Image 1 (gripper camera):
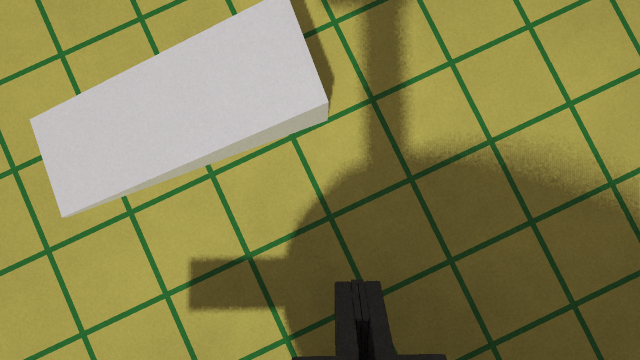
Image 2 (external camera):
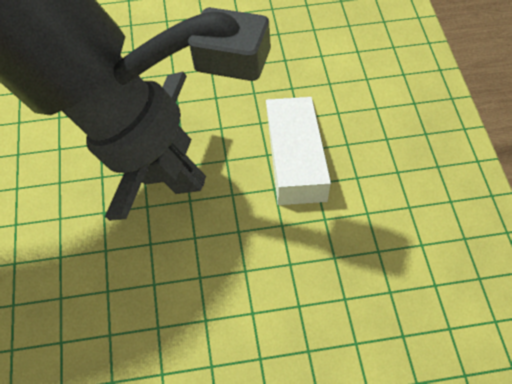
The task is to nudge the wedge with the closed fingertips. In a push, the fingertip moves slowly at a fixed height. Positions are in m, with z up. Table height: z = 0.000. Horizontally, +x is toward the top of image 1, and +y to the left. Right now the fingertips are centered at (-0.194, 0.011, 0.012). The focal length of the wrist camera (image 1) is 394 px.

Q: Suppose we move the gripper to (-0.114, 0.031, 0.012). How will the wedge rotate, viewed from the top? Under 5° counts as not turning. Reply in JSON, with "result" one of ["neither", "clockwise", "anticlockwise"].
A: {"result": "anticlockwise"}

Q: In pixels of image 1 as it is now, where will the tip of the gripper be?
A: (294, 58)

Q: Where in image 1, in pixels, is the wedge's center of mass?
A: (208, 102)
